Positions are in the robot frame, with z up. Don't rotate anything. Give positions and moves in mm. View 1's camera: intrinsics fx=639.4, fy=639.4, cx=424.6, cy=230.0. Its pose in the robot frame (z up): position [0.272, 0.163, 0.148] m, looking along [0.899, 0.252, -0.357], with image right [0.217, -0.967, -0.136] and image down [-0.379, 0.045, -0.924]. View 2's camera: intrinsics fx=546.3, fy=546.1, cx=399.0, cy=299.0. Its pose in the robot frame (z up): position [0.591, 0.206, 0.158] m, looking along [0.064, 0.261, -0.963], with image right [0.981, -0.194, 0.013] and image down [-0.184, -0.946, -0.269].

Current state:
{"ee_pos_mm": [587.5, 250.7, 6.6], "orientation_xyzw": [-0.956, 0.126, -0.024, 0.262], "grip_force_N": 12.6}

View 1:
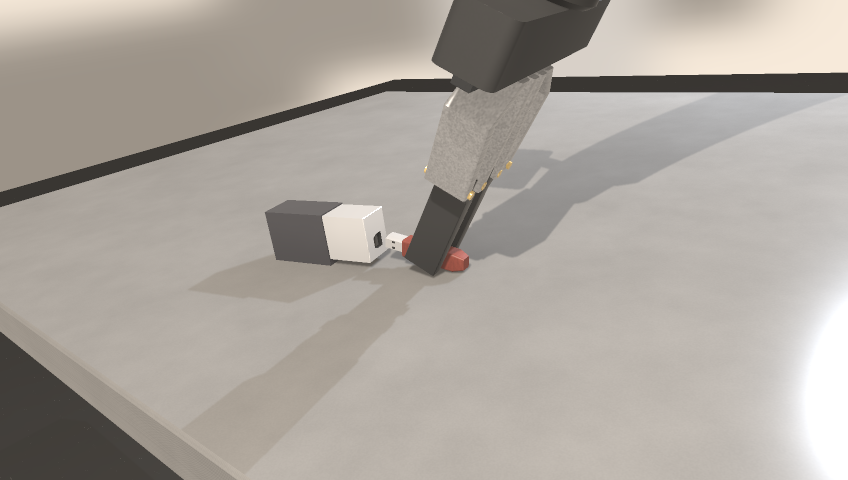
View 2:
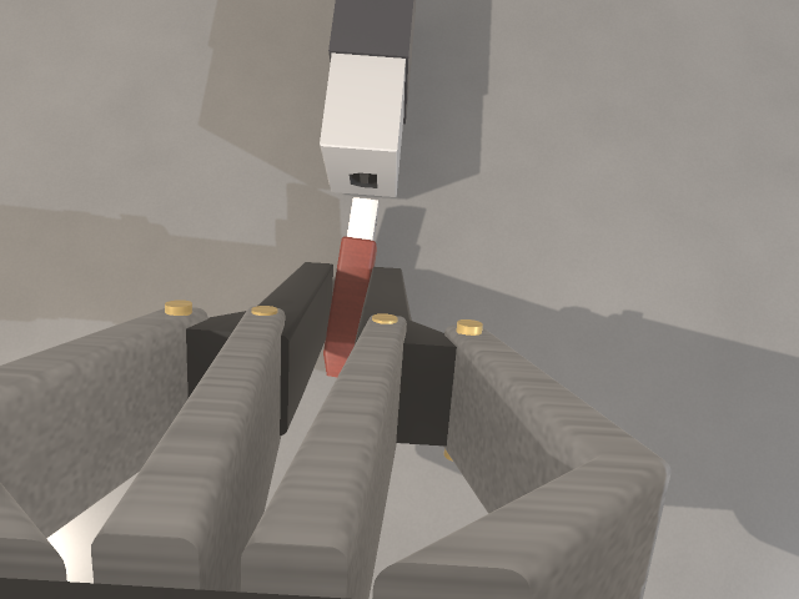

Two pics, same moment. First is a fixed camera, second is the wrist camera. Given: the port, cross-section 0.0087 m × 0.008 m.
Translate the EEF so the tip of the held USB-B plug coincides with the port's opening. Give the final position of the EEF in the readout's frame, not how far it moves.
[587.9, 257.5, 6.7]

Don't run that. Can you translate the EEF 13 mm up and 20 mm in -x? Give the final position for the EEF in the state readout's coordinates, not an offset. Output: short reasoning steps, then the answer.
Now at [587.5, 250.7, 6.6]
Move by [-20.0, 0.0, 13.0]
x: 587.5 - 20.0 = 567.5
y: 250.7 + 0.0 = 250.7
z: 6.6 + 13.0 = 19.6
So: [567.5, 250.7, 19.6]
